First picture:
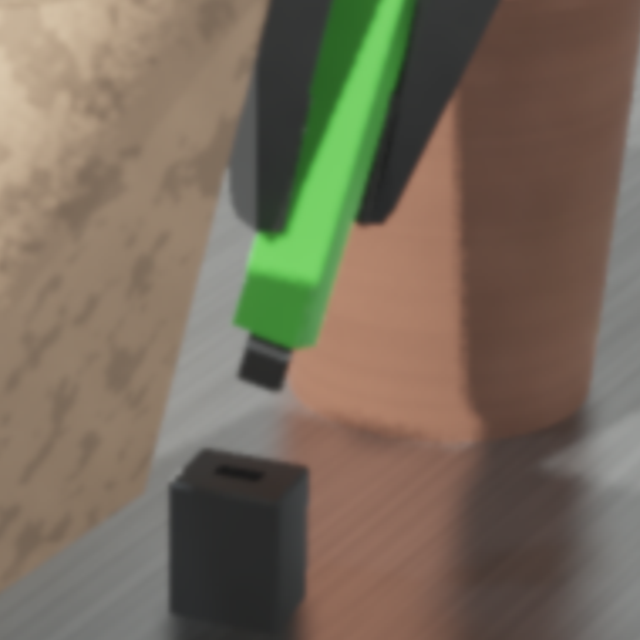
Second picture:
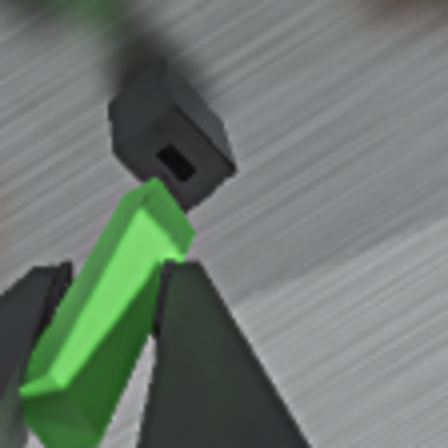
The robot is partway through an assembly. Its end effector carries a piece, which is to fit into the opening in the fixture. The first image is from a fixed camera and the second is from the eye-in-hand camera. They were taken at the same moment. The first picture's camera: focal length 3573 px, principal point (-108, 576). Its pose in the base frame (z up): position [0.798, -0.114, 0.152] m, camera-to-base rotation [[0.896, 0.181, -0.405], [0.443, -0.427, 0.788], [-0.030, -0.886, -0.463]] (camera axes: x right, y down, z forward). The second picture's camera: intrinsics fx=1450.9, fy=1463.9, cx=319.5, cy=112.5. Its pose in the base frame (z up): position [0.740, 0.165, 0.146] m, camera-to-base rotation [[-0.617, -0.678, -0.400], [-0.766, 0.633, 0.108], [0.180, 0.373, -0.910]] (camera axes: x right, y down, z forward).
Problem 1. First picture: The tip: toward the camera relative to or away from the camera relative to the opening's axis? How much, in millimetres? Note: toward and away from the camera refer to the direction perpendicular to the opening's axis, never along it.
Toward, 0.1 mm

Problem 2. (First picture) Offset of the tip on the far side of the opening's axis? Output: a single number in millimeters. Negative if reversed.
-0.1

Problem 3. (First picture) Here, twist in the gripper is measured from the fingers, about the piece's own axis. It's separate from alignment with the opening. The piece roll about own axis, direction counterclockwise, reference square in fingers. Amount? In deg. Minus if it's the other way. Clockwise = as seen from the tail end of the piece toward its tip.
30.9

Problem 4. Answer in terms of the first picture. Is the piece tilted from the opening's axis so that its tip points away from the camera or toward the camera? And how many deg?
Toward, 11.0°
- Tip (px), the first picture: (258, 385)
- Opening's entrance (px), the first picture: (239, 473)
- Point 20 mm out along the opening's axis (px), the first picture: (242, 296)
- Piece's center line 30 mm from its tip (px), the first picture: (341, 104)
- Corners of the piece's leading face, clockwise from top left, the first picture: (234, 378), (243, 376), (283, 391), (274, 393)
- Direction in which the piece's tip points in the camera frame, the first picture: [-0.25, 0.92, 0.30]
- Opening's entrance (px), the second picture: (176, 163)
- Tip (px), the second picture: (170, 192)
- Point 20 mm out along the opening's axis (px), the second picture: (193, 239)
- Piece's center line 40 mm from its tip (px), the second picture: (64, 400)
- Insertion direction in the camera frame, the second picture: [-0.18, -0.37, 0.91]
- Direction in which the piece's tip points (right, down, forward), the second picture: [0.14, -0.40, 0.91]
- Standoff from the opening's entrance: 10.2 mm
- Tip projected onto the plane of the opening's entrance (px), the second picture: (163, 156)
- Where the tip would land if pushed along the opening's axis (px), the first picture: (257, 474)

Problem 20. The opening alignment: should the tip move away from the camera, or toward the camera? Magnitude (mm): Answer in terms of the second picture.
Away, 1.3 mm

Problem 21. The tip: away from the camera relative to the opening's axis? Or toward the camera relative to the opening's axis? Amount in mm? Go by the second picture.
Toward, 1.3 mm

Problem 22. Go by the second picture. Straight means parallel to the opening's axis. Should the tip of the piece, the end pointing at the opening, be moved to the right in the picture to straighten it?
No
